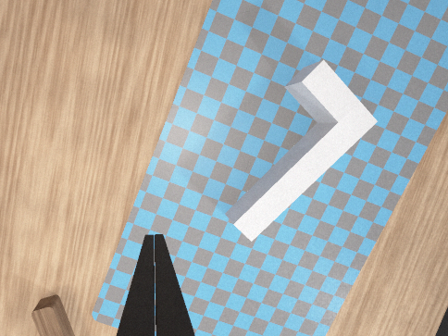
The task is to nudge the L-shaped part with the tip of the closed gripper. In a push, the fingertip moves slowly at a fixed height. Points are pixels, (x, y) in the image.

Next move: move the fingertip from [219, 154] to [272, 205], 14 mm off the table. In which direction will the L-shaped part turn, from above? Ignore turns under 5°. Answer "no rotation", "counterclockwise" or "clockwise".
counterclockwise
